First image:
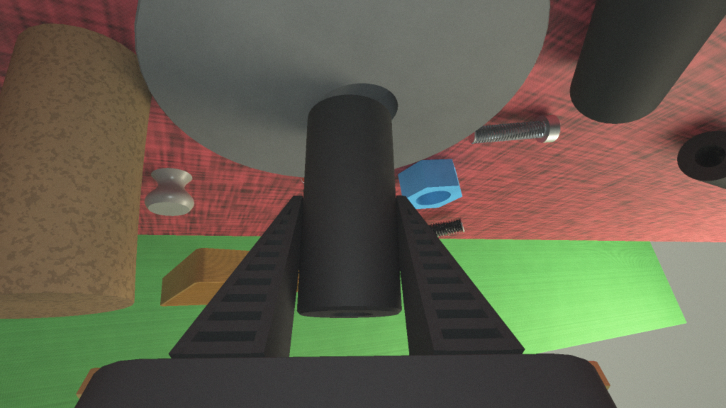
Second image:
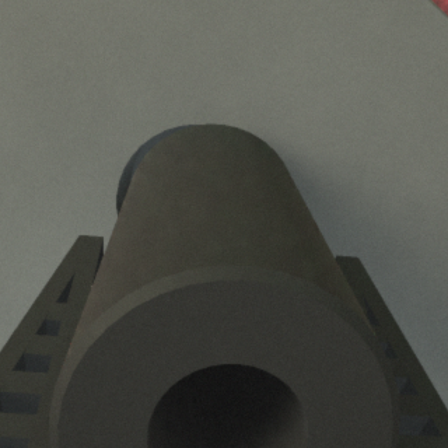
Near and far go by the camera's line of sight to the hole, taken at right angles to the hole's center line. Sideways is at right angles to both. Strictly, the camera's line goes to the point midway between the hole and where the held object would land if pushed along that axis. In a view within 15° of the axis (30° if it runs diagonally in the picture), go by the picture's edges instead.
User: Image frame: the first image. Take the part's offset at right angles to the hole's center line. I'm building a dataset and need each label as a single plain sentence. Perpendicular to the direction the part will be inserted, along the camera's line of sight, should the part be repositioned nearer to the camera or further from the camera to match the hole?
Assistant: It should be repositioned nearer to the camera.

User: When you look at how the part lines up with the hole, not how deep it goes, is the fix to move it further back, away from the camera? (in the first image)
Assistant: No

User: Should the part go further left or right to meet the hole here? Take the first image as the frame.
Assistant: right

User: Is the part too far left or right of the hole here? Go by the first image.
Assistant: left

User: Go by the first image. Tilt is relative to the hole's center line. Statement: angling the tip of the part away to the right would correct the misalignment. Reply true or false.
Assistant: false
